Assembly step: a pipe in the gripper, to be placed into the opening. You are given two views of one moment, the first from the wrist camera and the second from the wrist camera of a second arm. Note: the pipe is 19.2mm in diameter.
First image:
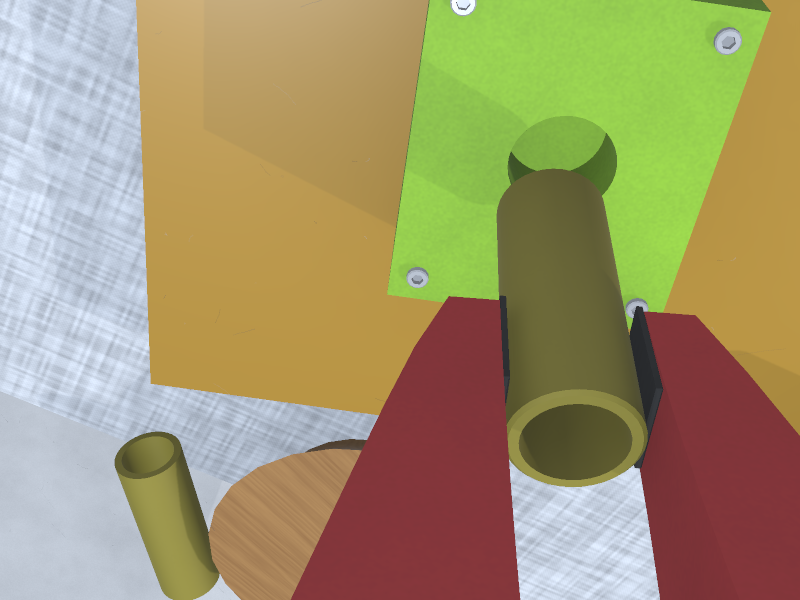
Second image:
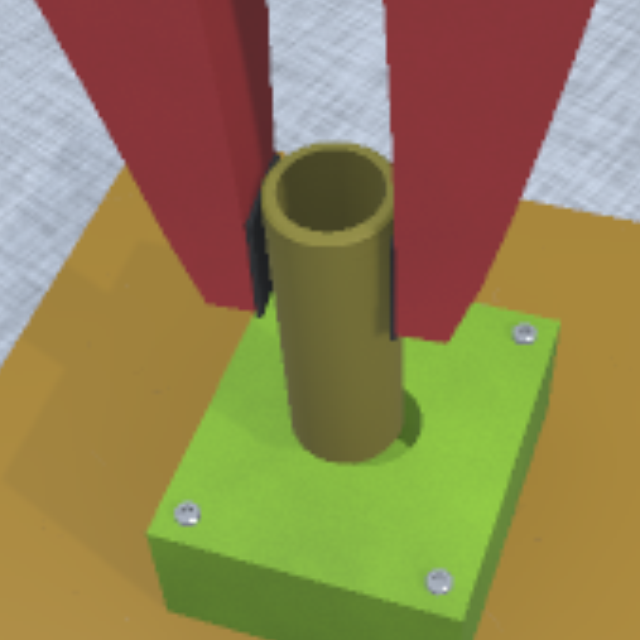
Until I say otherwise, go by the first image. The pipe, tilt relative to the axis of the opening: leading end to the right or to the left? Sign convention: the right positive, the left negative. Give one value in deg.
1
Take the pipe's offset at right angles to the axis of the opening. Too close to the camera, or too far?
Too far.
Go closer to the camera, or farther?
Closer.
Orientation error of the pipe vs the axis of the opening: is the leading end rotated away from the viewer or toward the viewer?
toward
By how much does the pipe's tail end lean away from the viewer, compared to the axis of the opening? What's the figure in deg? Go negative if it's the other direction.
4
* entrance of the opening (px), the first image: x=562, y=166
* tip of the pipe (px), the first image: x=550, y=214
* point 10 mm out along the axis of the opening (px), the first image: x=566, y=192
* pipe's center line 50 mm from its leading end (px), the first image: x=572, y=419
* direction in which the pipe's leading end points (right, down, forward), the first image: [0.06, -0.63, 0.77]
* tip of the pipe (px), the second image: x=347, y=416
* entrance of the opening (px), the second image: x=366, y=420
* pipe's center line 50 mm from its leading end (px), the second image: x=332, y=212
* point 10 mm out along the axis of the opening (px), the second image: x=365, y=384
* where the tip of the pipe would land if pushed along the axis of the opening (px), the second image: x=348, y=444
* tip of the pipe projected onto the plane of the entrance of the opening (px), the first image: x=547, y=193
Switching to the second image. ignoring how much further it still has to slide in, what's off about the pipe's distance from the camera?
it's too close
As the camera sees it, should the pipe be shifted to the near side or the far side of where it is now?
the far side
